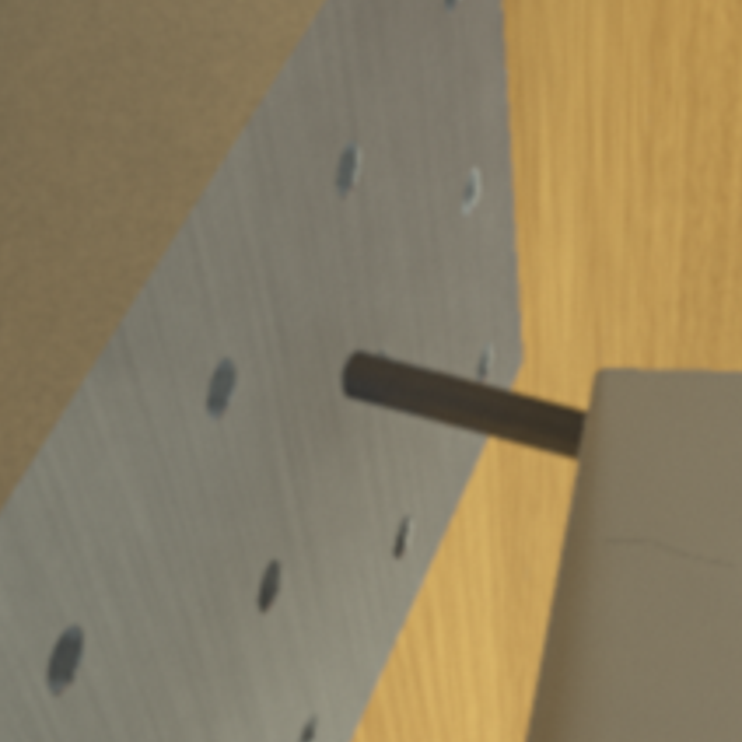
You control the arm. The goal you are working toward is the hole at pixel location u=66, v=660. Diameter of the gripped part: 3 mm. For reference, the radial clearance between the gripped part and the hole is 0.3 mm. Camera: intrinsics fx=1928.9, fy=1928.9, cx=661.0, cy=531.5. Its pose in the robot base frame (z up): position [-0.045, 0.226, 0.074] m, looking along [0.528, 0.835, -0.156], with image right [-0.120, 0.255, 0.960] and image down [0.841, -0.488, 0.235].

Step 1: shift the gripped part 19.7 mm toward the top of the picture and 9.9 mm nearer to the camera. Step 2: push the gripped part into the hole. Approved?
Not yet. That move goes the wrong way. Shift the gripped part 19.7 mm toward the bottom of the picture and 9.9 mm nearer to the camera. Then push it straight in.
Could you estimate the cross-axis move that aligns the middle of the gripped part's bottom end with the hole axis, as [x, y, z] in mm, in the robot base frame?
[10.5, -19.4, 0.0]
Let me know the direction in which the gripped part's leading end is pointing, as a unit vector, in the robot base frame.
[-0.02, 0.02, -1.00]
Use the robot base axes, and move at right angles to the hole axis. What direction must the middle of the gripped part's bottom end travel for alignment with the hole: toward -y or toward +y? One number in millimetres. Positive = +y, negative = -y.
-19.4
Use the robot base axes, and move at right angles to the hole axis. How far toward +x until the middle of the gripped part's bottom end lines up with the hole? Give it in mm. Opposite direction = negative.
10.5
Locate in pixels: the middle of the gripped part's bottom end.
[349, 372]
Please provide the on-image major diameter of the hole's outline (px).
69 px
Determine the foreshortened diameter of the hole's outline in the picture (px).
29 px
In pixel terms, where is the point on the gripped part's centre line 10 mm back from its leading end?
[507, 415]
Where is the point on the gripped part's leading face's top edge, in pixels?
[356, 348]
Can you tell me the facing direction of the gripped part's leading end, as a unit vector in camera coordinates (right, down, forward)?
[-0.95, -0.26, 0.17]
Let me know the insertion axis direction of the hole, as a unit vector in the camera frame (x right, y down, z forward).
[-0.96, -0.23, 0.16]
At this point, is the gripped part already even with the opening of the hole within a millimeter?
No
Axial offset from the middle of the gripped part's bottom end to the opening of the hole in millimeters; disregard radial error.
7.9 mm
